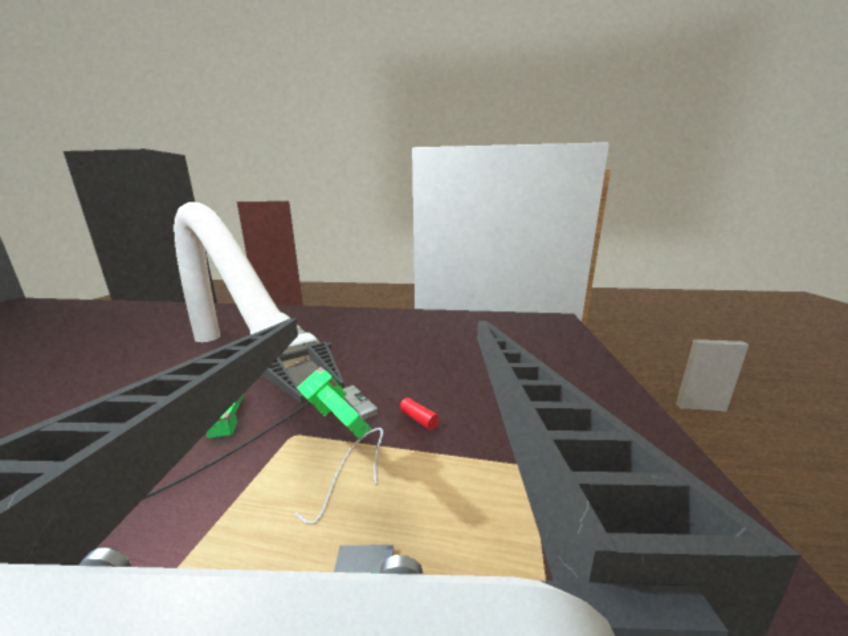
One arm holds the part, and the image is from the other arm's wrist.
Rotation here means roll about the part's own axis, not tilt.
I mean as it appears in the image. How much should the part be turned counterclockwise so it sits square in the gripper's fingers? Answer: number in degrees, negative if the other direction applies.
-29
